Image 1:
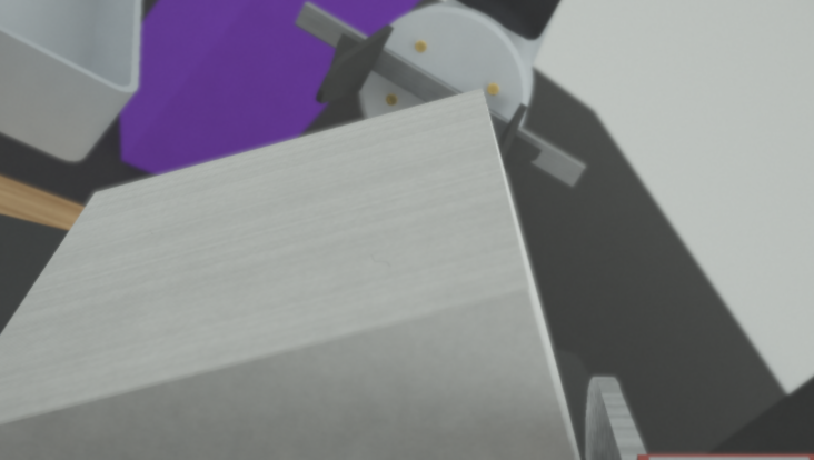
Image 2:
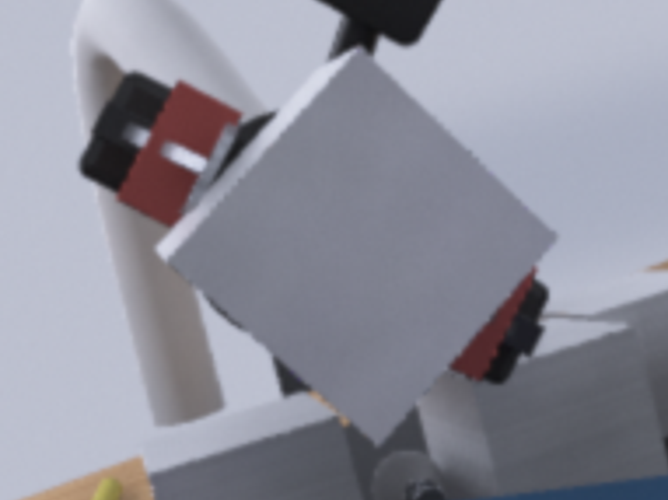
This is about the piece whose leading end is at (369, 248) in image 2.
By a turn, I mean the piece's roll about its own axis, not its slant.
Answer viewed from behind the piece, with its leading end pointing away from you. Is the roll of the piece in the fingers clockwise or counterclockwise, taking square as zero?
counterclockwise

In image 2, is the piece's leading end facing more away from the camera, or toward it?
toward
